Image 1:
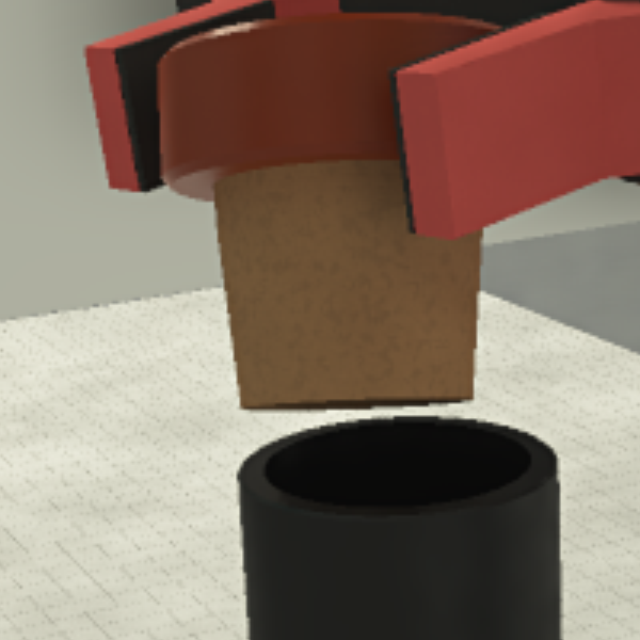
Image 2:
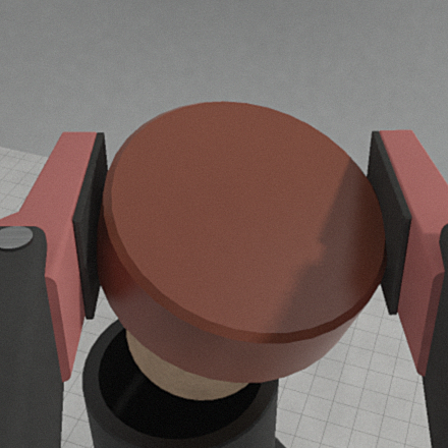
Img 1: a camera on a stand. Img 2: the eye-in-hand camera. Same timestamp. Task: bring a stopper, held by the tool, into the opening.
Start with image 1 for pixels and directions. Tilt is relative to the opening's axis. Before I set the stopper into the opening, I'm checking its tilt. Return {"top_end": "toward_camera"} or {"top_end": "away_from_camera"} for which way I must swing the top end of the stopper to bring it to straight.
{"top_end": "toward_camera"}
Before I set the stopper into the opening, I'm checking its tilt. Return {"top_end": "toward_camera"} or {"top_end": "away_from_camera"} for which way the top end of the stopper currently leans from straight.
{"top_end": "away_from_camera"}
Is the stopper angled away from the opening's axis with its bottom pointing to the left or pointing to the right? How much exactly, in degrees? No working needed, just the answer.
Left, 0.6 degrees
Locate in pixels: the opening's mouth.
[397, 462]
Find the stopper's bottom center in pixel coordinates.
[356, 404]
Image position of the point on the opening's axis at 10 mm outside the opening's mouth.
[393, 377]
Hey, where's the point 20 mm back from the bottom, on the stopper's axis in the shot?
[349, 225]
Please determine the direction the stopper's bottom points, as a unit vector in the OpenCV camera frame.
[0.04, 1.00, -0.02]
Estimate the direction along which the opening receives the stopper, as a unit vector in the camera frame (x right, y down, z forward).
[0.05, 0.95, 0.31]
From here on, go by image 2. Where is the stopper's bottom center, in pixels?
[198, 331]
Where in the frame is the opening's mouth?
[181, 367]
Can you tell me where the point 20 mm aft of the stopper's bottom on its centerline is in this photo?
[222, 275]
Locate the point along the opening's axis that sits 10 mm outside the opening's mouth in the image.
[178, 331]
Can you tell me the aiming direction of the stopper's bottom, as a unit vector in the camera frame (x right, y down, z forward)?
[-0.24, 0.58, 0.78]
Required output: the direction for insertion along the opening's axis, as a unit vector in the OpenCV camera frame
[-0.01, 0.77, 0.64]
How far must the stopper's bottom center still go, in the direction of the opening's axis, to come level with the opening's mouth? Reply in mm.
6.9 mm
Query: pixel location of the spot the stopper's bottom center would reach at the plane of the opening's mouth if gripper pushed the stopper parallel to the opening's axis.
[199, 356]
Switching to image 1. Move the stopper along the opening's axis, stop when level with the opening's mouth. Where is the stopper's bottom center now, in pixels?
[359, 463]
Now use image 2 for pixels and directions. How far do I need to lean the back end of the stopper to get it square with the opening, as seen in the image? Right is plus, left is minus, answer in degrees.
-12.0°
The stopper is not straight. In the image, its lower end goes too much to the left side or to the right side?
left
